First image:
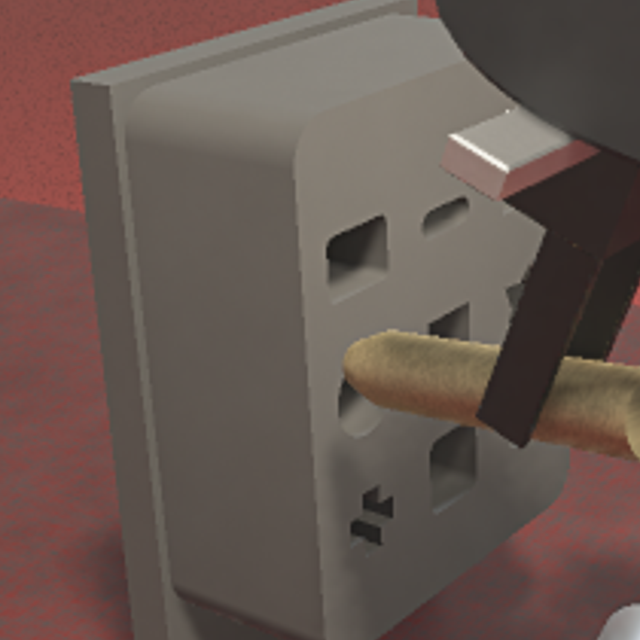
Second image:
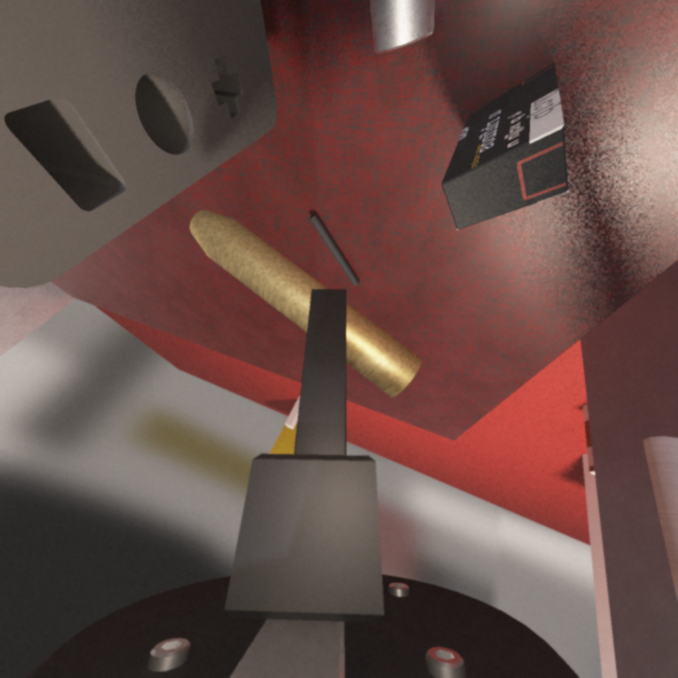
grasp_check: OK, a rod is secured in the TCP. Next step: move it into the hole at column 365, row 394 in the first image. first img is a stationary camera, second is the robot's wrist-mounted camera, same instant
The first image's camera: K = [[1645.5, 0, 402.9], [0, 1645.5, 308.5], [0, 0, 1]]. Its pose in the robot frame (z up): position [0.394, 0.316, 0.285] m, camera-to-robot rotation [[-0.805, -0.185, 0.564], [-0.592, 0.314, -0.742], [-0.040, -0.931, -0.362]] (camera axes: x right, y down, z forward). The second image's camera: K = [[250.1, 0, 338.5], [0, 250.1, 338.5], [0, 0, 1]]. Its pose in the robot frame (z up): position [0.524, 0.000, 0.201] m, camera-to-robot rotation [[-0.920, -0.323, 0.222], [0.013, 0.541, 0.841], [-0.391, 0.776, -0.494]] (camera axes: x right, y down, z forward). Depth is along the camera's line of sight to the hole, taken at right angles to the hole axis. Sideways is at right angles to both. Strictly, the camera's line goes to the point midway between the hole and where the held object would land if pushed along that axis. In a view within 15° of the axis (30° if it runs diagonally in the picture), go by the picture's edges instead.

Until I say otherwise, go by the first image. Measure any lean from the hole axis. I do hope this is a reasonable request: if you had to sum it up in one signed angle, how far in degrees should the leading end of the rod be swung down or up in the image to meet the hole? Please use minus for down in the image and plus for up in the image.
+2°

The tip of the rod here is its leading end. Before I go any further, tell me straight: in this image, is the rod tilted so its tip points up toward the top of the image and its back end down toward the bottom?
No

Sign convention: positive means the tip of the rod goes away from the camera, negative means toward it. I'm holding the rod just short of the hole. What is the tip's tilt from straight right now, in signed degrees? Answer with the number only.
19

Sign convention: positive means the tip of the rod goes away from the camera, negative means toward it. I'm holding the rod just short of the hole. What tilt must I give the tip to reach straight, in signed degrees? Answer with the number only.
-19

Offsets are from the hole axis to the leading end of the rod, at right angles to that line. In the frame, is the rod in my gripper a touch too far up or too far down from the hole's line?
up

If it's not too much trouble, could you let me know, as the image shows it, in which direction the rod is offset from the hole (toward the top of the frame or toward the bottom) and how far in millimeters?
Toward the top of the frame, 6.5 mm

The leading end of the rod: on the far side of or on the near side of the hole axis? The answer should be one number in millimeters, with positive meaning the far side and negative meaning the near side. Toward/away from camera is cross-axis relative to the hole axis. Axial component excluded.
-30.6

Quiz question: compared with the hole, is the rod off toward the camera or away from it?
Toward it
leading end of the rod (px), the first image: (363, 364)
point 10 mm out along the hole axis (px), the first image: (398, 403)
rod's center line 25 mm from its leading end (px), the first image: (431, 376)
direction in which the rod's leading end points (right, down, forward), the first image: [-0.59, -0.08, 0.80]
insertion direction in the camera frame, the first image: [-0.80, -0.18, 0.56]
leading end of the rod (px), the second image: (203, 224)
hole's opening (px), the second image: (167, 117)
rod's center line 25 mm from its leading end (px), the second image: (254, 263)
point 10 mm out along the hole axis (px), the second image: (190, 120)
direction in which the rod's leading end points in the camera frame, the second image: [-0.79, -0.60, 0.08]
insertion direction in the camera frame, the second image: [-0.92, -0.32, 0.22]
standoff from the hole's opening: 18.7 mm
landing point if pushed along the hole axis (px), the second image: (164, 213)
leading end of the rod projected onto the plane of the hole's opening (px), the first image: (298, 347)
